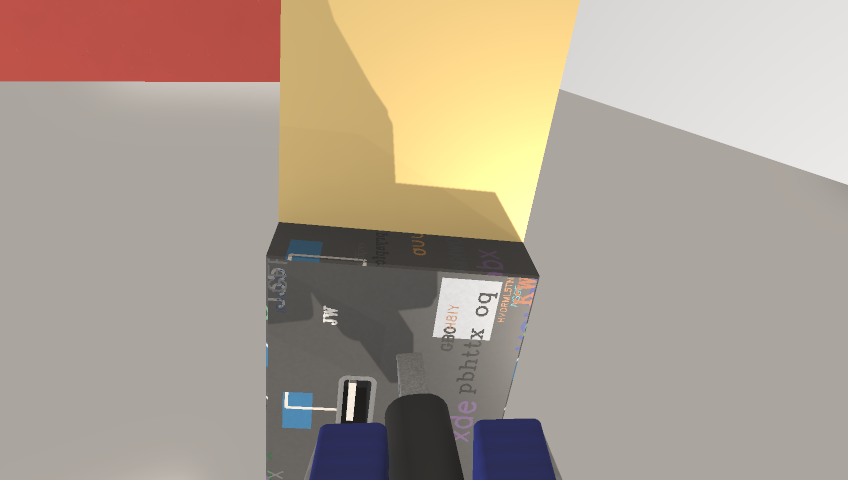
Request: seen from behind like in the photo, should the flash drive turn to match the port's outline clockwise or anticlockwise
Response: clockwise

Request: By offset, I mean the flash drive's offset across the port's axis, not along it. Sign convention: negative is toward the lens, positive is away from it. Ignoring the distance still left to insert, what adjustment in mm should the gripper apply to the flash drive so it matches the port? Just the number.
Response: 8.6

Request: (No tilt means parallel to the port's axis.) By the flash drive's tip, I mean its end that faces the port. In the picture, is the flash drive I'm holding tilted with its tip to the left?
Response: Yes

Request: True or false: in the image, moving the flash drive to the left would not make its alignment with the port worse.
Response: True

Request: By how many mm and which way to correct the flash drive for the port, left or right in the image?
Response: 10.2 mm left

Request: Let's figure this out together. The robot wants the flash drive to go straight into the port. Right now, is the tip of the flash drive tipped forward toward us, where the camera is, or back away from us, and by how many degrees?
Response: Back away from us, 4 degrees.

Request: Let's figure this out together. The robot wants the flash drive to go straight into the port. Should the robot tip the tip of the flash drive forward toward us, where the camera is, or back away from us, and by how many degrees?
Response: Forward toward us, 4 degrees.
